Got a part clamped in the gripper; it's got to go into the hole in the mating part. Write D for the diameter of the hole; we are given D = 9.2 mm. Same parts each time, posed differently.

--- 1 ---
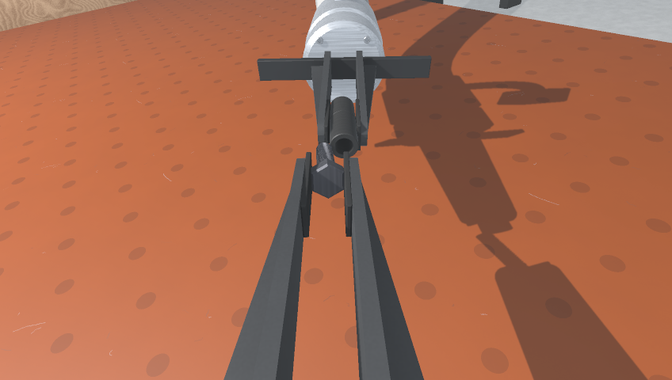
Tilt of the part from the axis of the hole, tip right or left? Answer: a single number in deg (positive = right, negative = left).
-3

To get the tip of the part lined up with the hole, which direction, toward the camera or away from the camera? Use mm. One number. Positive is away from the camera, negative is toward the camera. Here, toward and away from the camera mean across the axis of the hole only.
-1.2
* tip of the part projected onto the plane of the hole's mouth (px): (324, 148)
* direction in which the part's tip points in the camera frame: [-0.07, -0.39, 0.92]

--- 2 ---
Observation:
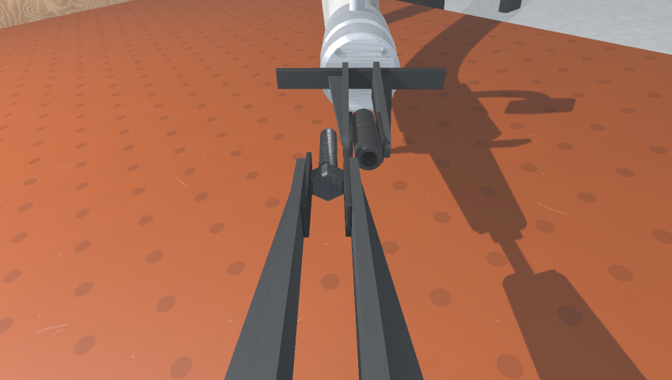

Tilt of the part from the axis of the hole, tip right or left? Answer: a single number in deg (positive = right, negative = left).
0

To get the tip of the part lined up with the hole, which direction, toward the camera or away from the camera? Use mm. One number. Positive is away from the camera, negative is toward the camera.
+16.2
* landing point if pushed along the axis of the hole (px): (328, 133)
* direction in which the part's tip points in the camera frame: [-0.01, -0.61, 0.79]

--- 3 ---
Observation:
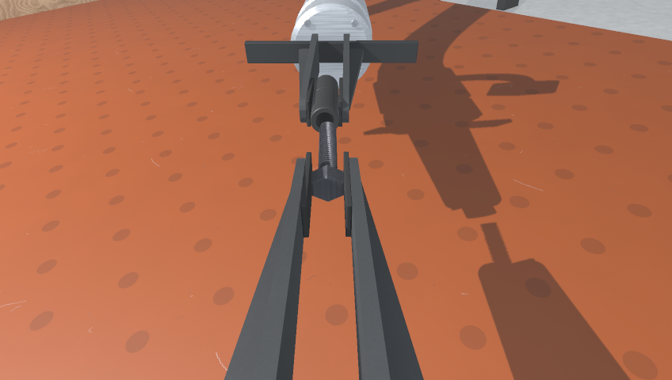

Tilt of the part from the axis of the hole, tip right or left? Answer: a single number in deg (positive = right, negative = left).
-1
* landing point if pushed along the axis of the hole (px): (328, 121)
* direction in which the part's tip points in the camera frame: [-0.02, -0.70, 0.71]

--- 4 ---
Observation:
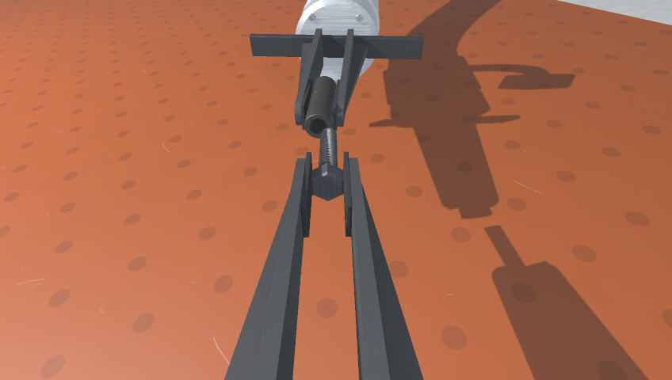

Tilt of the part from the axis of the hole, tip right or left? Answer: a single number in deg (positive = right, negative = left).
-3

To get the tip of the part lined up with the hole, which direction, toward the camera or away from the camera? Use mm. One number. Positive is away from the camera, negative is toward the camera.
+2.1
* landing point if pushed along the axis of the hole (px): (329, 124)
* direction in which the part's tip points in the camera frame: [-0.01, -0.61, 0.79]

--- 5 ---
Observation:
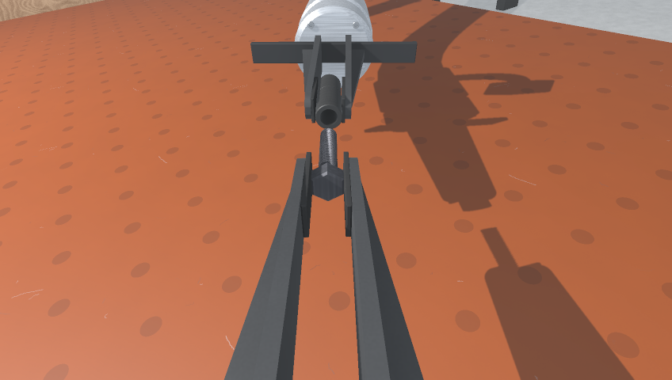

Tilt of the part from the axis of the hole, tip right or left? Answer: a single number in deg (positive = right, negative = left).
0

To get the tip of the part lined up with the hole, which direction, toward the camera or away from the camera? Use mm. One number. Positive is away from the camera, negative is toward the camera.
0.0
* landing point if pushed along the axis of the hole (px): (328, 117)
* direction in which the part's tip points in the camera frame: [-0.01, -0.61, 0.79]

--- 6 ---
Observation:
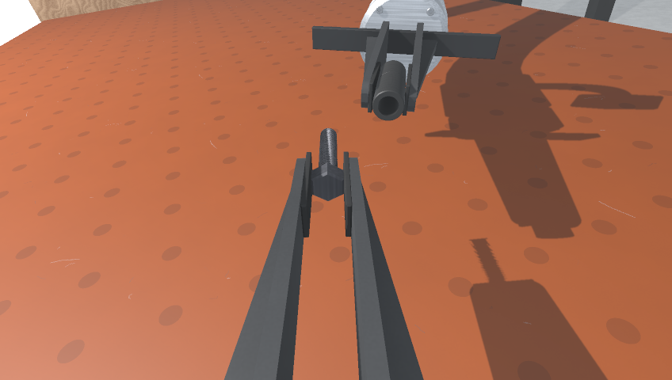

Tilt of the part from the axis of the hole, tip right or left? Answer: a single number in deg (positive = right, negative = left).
-10

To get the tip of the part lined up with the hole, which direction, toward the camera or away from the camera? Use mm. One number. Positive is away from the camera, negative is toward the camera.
-21.7
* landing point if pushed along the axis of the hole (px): (328, 134)
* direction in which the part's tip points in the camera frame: [-0.01, -0.61, 0.79]
